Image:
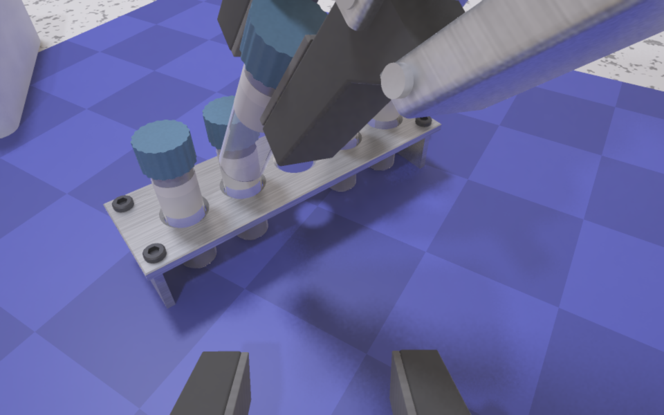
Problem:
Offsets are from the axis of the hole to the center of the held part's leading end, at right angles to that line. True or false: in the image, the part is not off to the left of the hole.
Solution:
False

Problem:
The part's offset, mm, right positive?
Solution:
-17.5 mm

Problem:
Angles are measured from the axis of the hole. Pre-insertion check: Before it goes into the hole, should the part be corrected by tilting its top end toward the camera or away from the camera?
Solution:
Its top end should be tilted 23° away from the camera.

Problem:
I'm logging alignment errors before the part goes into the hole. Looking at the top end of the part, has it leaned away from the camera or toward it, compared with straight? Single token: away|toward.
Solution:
toward

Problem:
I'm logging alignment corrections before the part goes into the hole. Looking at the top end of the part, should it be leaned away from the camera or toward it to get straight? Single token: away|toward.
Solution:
away

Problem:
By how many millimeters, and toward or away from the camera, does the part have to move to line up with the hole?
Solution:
31.7 mm away from the camera.

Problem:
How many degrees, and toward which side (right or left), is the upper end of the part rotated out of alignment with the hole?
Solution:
17° to the right

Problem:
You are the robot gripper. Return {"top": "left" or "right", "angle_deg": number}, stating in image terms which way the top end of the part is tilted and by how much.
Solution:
{"top": "right", "angle_deg": 17}

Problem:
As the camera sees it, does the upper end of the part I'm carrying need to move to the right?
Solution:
No
